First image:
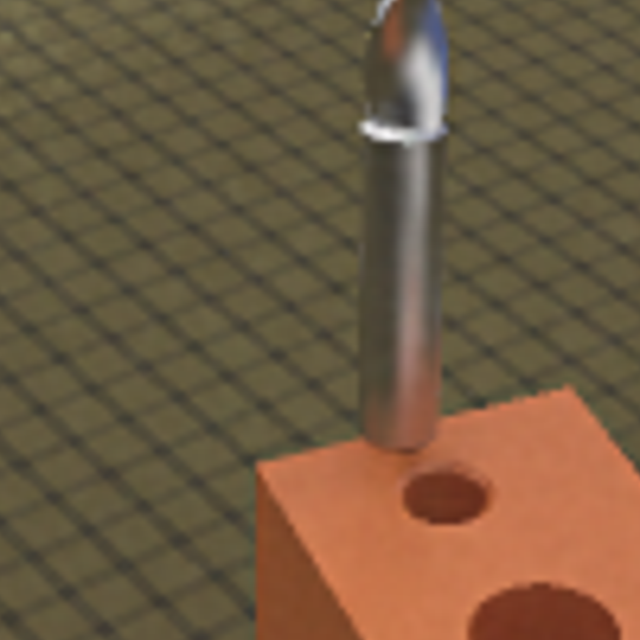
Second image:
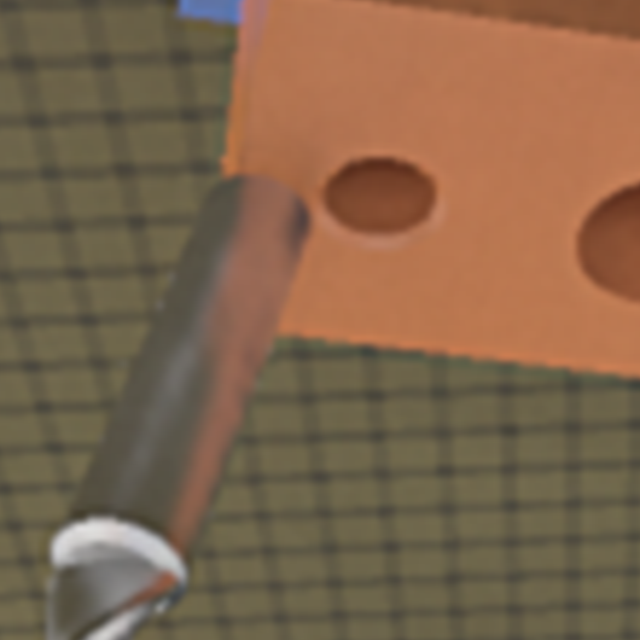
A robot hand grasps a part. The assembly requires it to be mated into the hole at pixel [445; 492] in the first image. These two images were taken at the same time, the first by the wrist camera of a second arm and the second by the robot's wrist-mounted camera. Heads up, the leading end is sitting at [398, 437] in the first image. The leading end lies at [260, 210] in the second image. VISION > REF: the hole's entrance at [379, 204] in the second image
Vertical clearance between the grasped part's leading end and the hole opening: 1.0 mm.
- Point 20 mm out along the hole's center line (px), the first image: [452, 357]
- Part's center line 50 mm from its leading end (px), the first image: [406, 36]
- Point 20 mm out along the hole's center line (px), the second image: [376, 388]
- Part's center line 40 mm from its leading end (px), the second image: [115, 577]
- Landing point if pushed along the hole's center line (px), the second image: [261, 202]
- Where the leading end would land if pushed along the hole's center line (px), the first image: [397, 444]
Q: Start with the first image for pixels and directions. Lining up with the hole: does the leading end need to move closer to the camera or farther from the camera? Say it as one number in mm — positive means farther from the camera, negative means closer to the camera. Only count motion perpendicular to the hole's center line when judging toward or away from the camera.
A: -9
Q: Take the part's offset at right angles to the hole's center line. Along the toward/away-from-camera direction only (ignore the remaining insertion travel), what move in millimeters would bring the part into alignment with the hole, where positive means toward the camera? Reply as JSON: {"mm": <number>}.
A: {"mm": 9}
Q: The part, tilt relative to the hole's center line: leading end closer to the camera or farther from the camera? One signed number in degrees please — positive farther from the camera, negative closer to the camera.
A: -12.4
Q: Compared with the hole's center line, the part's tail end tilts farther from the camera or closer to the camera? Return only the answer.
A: Farther
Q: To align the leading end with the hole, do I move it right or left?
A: Right
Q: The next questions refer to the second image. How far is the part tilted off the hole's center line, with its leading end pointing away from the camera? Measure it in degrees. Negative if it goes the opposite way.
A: 5.9
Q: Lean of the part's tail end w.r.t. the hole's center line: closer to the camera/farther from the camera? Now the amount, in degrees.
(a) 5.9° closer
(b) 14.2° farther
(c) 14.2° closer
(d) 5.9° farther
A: a
